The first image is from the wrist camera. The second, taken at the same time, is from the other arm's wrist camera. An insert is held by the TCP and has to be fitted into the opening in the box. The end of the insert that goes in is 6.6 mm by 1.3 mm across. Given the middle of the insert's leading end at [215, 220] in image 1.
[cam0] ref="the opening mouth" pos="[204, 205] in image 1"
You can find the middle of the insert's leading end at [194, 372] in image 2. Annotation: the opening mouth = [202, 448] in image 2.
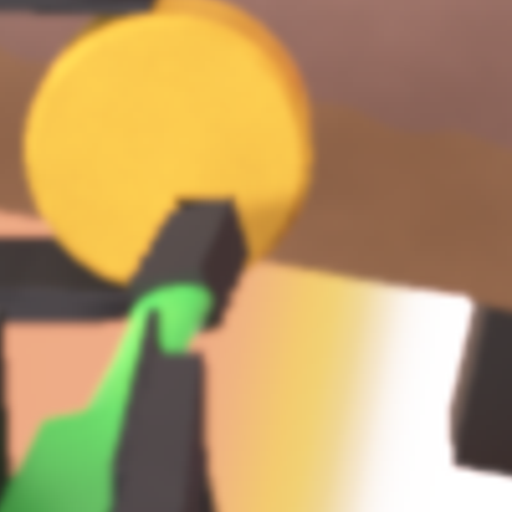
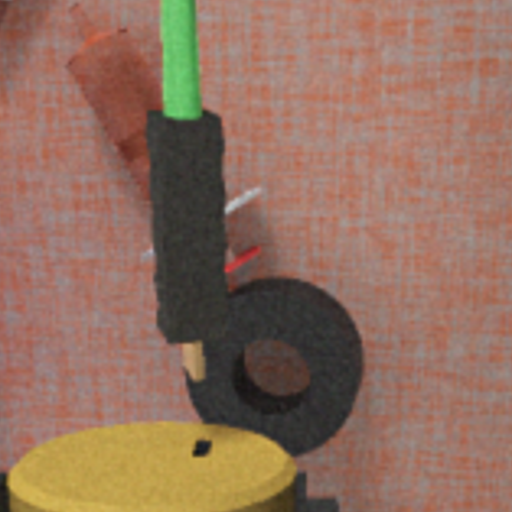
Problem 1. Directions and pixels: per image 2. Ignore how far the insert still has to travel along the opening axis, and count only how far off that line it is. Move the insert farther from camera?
No

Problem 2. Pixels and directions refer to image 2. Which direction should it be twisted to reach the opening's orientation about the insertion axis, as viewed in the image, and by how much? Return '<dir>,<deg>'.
clockwise,16

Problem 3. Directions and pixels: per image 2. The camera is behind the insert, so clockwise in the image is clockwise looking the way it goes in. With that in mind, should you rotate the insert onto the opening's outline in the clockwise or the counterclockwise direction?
Rotate it in the clockwise direction.

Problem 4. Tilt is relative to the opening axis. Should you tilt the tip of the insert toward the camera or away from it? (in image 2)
toward

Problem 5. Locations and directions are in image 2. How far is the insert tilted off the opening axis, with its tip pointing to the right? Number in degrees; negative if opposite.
1
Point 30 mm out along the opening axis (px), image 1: [190, 286]
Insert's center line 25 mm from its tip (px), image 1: [181, 291]
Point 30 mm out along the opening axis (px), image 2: [195, 196]
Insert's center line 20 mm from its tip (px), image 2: [187, 205]
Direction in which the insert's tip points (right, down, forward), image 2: [0.00, 0.89, 0.45]
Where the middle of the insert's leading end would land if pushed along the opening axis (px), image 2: [196, 444]
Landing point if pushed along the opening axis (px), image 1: [218, 198]

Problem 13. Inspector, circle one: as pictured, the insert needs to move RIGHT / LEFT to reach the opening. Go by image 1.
Left

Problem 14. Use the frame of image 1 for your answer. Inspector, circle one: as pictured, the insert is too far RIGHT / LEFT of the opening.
Right

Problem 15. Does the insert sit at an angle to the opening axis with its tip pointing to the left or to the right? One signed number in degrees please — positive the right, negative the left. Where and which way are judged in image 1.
5

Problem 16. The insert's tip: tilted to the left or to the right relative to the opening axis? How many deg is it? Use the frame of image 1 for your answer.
Right, 5°
